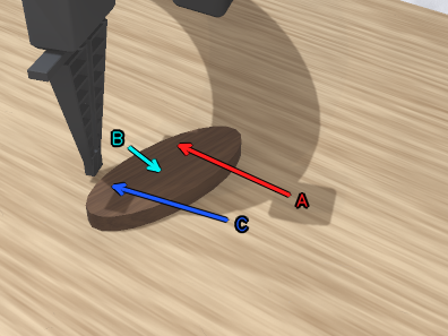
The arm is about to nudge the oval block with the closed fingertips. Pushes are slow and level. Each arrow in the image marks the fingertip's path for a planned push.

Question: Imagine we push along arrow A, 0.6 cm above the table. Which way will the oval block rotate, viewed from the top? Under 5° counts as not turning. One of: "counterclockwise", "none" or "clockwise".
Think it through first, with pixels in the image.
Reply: The push goes from (288, 194) to (180, 145).
In the image, it goes mostly left.
The center of mass is at (168, 175).
The push's line passes above the center of mass.
Pushing left, above the center of mass, turns it counterclockwise.
Answer: counterclockwise
